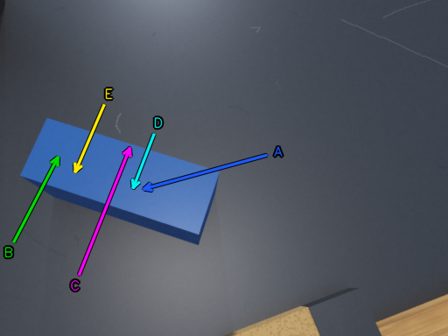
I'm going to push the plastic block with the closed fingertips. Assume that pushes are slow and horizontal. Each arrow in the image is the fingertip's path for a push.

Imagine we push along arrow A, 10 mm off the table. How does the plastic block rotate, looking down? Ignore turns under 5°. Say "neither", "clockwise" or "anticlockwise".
clockwise
